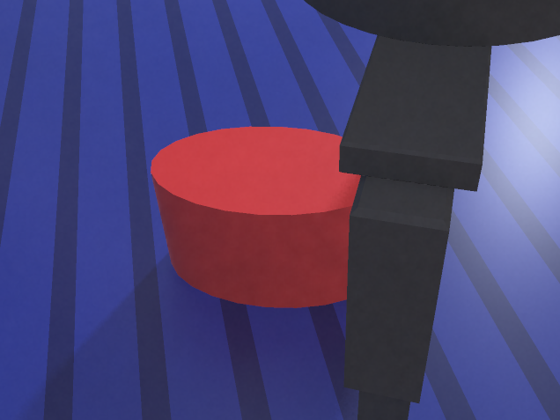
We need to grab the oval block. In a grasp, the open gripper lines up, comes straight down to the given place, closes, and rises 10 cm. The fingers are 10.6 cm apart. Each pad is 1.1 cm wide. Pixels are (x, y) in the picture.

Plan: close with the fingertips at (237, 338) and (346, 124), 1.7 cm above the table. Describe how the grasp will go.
It's held firmly, and lifts cleanly.
